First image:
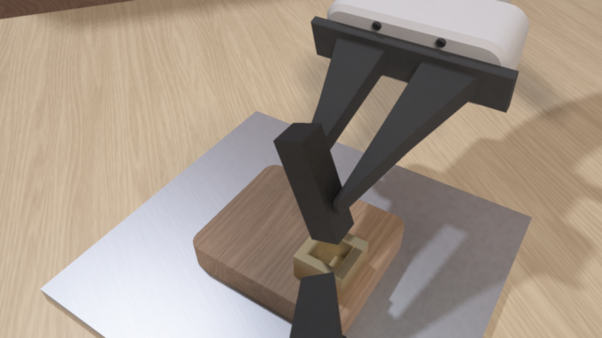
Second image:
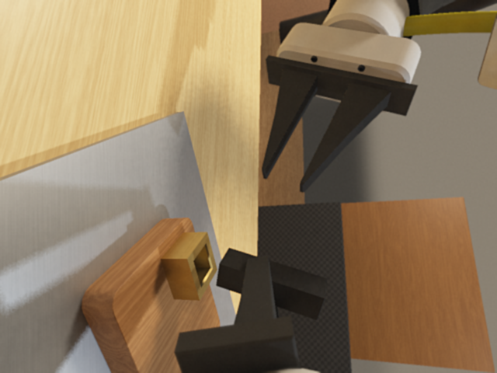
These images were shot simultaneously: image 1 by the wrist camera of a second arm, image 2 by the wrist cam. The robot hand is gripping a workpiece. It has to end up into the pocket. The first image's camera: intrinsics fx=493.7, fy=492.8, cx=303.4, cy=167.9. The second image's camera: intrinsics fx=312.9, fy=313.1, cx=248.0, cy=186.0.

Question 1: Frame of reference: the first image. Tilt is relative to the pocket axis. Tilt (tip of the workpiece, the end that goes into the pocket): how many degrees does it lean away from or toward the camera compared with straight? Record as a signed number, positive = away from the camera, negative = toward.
-11°
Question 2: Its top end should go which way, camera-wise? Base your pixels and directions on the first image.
Toward the camera.
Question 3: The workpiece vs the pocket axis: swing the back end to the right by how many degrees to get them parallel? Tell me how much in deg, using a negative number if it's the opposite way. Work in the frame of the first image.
+18
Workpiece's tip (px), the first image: (333, 232)
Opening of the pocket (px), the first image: (331, 249)
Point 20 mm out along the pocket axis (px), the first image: (332, 221)
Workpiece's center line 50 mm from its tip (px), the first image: (300, 140)
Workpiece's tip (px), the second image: (222, 266)
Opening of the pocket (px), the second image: (203, 264)
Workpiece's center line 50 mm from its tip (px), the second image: (313, 296)
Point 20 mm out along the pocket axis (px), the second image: (237, 265)
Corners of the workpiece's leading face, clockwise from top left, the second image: (228, 247), (225, 268), (215, 285), (218, 263)
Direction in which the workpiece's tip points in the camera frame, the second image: [-0.95, -0.26, 0.19]
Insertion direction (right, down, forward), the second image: [-0.95, 0.07, 0.32]
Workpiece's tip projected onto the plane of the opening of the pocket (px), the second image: (203, 266)
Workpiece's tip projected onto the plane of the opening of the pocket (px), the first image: (332, 247)
